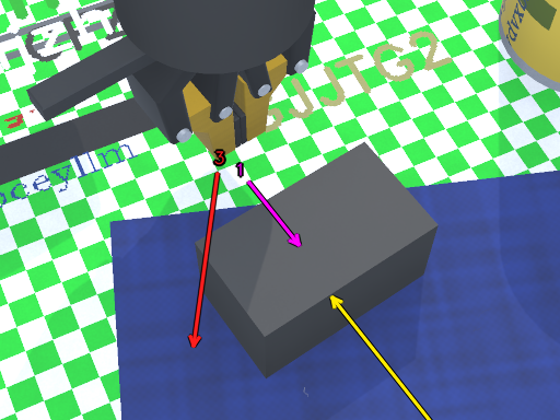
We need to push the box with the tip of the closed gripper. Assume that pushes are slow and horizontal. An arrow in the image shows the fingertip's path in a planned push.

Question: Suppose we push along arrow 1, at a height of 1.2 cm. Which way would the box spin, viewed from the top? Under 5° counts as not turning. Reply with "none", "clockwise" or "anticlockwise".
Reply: none
